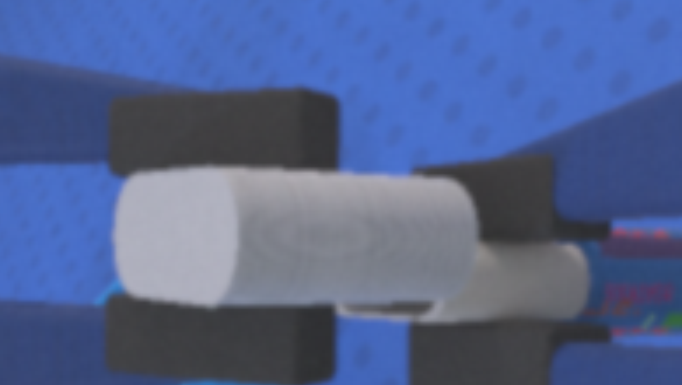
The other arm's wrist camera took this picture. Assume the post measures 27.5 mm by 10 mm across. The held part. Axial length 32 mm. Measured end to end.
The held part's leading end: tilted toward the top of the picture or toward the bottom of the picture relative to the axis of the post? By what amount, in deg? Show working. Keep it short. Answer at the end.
Leading end at (397, 239)
30 mm back along its center line: (181, 235)
If it were straight, that would be at (177, 230)
The difference has a component of 5.1 px toward the bottom of the picture
At about 8.88 px/mm, that's 5.1 / 8.88 = 0.6 mm
Its tail end leans asin(0.6 / 30) = 1° that way, so its leading end points toward the top of the picture
Final answer: Up, 1°

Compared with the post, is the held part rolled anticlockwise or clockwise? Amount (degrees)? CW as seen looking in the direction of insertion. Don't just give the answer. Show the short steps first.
Across its leading end, its midline runs from (396, 296) to (398, 181)
Matched to the post, that would run from (397, 296) to (397, 181)
So it's rolled about 2° clockwise
Final answer: Clockwise, 2°

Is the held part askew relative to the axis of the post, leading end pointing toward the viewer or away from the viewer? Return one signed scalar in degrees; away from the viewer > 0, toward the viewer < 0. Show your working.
Leading end at (397, 239)
30 mm back along its center line: (181, 235)
If it were straight, that would be at (177, 230)
The difference has a component of 3.8 px toward the viewer
At about 3.56 px/mm, that's 3.8 / 3.56 = 1.1 mm
Its tail end leans asin(1.1 / 30) = 2° that way, so its leading end points away from the viewer
Final answer: 2

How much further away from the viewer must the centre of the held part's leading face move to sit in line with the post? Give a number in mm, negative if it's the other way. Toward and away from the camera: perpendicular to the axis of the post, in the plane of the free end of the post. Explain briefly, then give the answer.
Leading end at (397, 239), post at (384, 279)
Gap along the axis ≈ 0.7 mm
Pushed straight on, it lands at (402, 239)
Its miss has a component of 17.5 px toward the viewer
Scale that way ≈ 4.38 px/mm
Offset = 17.5 / 4.38 = 4.0 mm
Final answer: 4.0
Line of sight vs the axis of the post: 57°
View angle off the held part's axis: 54°
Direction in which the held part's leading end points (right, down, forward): [0.82, 0.03, 0.57]
